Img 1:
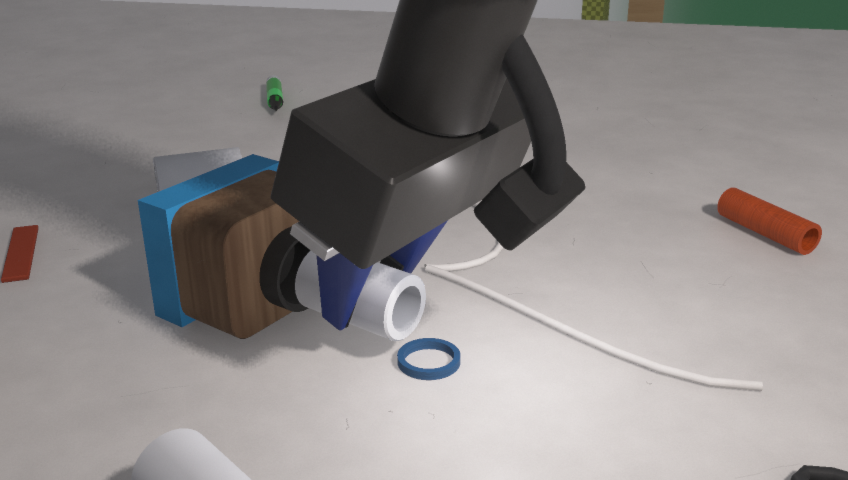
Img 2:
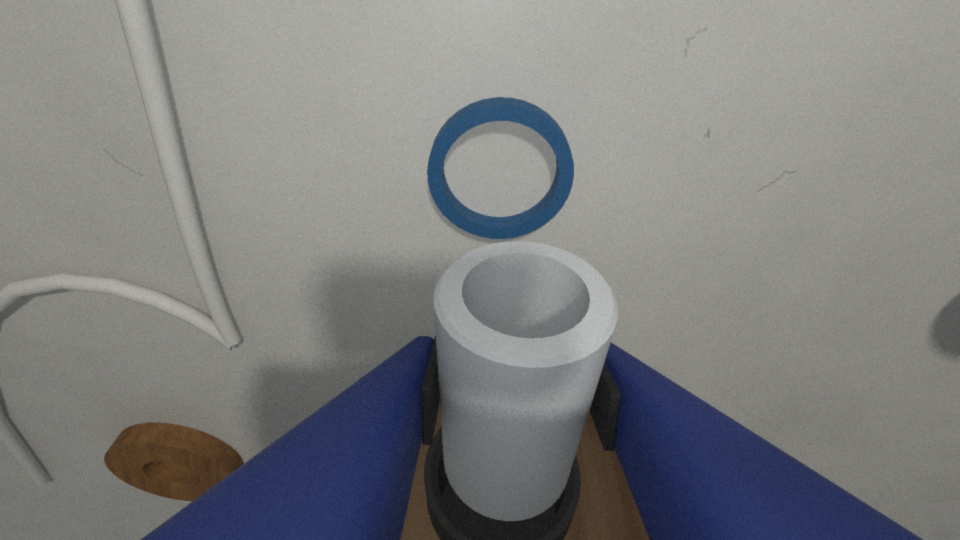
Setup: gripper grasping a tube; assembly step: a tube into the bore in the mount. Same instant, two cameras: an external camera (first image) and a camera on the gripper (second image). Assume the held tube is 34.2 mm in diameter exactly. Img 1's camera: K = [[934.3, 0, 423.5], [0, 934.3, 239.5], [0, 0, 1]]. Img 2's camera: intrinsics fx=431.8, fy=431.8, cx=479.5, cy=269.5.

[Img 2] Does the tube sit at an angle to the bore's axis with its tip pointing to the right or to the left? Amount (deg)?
0 degrees
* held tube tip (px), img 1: [317, 276]
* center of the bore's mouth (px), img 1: [306, 272]
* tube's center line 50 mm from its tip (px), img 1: [392, 303]
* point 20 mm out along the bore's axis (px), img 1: [334, 282]
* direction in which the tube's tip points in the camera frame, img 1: [-0.81, -0.25, 0.53]
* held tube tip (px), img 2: [506, 453]
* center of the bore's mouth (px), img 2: [502, 467]
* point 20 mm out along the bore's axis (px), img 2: [505, 429]
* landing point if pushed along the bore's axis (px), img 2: [504, 469]
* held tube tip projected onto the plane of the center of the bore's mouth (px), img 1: [305, 272]
